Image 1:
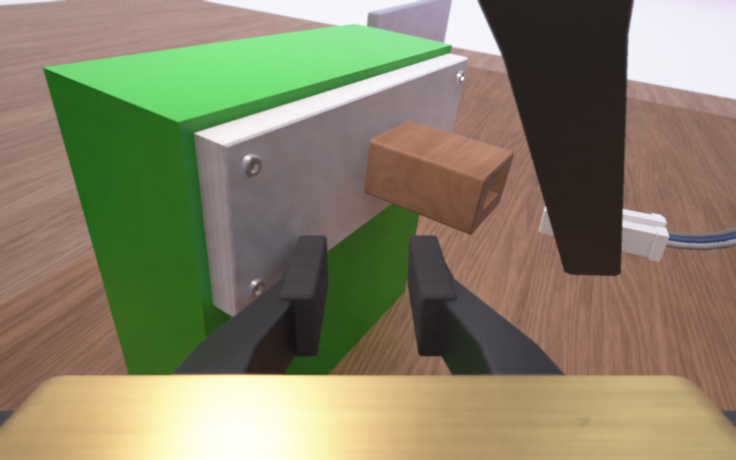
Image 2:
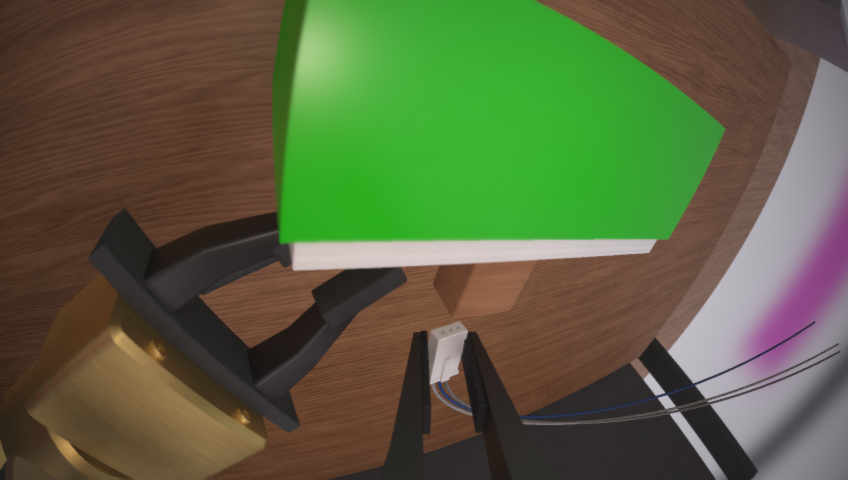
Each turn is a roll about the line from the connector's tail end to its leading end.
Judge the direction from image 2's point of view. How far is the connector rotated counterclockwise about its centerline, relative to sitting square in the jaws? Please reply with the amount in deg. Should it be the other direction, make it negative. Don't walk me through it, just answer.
28
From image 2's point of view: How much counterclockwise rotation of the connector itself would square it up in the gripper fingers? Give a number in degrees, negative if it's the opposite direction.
-28
